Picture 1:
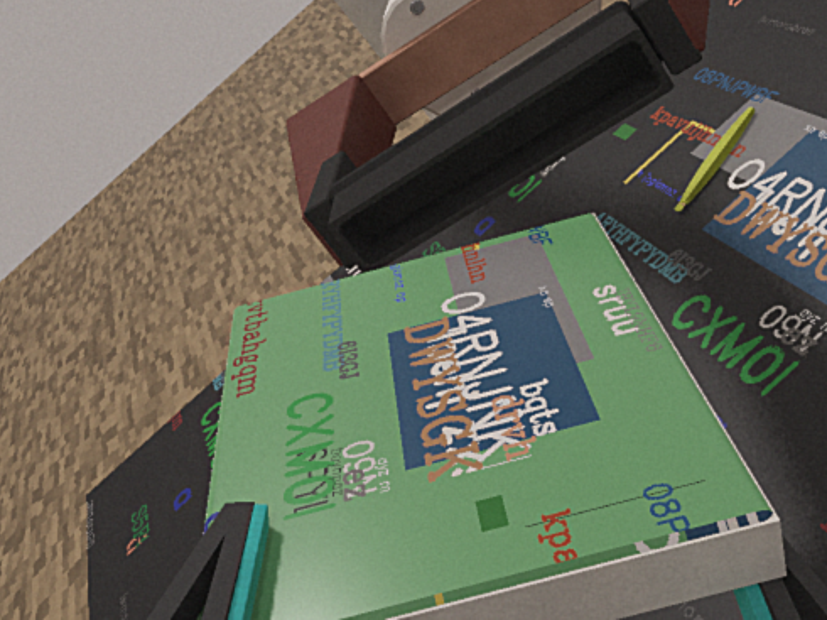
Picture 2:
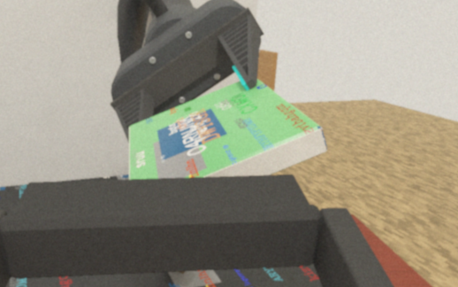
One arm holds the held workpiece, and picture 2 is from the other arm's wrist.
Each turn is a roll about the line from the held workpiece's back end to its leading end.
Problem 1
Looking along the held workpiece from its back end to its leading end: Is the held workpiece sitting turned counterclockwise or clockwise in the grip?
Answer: counterclockwise

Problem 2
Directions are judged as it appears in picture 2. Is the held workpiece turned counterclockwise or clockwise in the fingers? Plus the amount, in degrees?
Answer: clockwise, 14°

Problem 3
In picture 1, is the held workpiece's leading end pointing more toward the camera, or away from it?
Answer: away
